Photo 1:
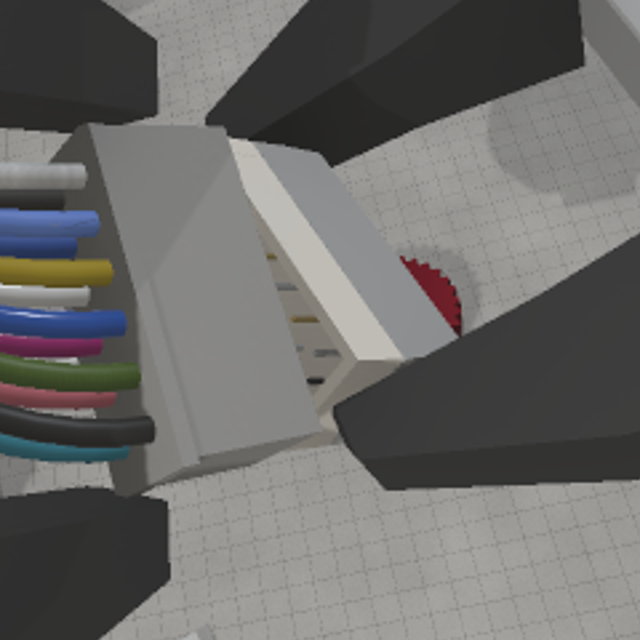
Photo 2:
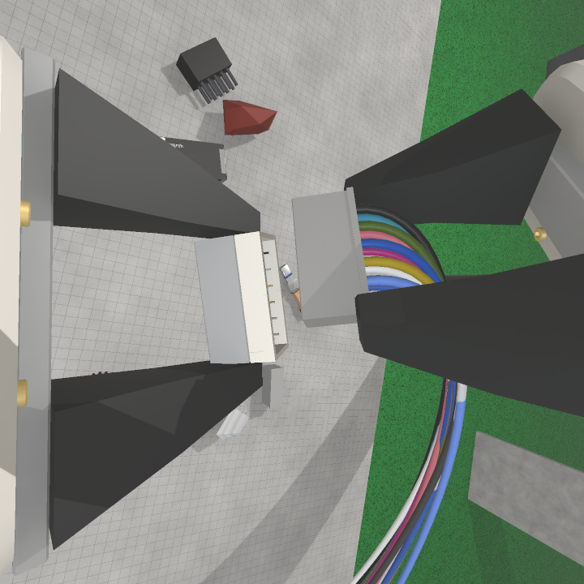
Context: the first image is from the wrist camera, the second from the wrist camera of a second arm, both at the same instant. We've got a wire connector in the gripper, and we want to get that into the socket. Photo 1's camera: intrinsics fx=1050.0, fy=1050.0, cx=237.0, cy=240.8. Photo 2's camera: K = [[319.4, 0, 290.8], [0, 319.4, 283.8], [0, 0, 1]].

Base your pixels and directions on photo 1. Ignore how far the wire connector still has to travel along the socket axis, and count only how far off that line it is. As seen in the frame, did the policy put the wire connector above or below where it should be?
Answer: Below
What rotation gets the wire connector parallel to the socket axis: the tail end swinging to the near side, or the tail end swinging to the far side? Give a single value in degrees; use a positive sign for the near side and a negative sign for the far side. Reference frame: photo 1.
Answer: 5
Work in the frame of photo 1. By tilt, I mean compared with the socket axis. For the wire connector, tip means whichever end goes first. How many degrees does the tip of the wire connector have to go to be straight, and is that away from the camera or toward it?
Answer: 5°, away from the camera
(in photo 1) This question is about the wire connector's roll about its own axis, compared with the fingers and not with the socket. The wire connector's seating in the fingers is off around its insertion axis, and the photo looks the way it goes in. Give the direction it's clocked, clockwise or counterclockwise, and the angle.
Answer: counterclockwise, 21°
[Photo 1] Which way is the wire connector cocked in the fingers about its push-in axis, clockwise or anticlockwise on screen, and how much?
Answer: anticlockwise, 21°
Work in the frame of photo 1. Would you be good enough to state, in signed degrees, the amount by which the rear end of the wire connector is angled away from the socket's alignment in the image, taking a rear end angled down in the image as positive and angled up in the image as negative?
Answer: +5°
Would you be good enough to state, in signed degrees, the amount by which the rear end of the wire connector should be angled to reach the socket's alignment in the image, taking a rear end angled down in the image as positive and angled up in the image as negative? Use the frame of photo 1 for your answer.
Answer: -5°
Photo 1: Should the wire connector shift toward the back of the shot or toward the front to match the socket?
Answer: Toward the back
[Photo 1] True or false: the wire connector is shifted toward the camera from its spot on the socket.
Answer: True
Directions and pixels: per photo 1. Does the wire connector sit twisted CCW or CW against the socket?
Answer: It sits twisted 20° CW.
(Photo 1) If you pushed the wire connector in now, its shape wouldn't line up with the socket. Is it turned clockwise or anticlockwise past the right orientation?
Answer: It's turned clockwise past it.
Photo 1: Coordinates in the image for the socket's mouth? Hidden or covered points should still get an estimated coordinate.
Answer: (242, 285)
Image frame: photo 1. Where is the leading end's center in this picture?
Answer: (240, 294)
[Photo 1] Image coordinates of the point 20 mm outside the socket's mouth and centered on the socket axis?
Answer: (124, 283)
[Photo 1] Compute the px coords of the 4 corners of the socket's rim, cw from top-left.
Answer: (206, 151), (343, 359), (282, 433), (159, 225)
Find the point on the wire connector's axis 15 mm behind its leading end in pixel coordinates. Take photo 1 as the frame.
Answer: (135, 304)
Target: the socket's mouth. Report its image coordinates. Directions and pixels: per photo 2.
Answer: (275, 294)
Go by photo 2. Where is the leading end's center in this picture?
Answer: (299, 263)
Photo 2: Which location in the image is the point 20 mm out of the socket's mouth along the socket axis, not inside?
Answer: (331, 288)
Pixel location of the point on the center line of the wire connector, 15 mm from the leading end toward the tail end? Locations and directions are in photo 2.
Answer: (346, 258)
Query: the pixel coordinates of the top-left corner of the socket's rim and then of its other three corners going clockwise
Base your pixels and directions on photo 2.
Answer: (261, 236), (274, 239), (287, 343), (276, 355)
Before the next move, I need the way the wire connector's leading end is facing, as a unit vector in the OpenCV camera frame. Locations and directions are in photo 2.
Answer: [-0.99, 0.11, 0.12]
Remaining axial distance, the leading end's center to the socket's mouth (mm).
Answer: 11.6 mm
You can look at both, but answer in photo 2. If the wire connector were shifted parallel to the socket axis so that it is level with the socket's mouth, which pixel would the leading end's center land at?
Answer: (264, 268)
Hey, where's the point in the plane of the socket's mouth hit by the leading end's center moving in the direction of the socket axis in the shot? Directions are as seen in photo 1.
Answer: (306, 295)
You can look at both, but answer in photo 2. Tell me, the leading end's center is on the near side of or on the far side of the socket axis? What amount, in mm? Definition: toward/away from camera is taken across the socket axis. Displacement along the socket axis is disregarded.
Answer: Near side, 8.4 mm
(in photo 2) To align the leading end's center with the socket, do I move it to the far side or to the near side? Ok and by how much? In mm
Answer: Far side, 8.4 mm
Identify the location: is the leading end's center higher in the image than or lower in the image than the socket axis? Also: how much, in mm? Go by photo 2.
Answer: Higher, 9.2 mm
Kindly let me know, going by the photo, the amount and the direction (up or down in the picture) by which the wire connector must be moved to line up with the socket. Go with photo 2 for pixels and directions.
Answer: Down, 9.2 mm
